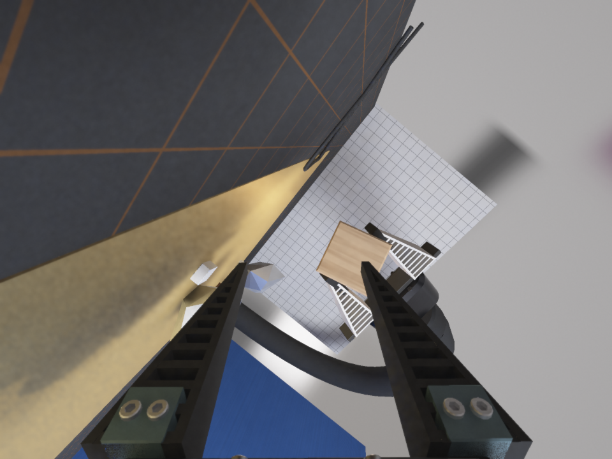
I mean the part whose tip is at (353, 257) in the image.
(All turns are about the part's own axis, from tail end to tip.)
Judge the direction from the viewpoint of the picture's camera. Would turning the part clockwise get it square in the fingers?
yes
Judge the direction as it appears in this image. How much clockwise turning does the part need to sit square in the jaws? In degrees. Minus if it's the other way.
19
